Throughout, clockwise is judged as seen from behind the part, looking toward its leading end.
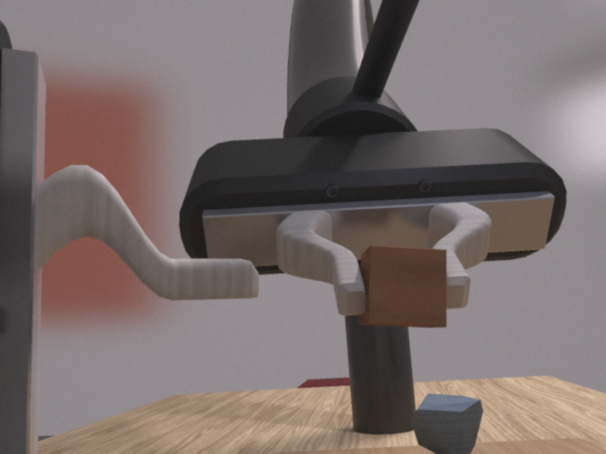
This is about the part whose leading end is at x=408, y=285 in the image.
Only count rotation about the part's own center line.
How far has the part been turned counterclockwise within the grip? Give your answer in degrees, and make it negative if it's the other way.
6.4
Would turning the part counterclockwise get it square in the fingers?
No
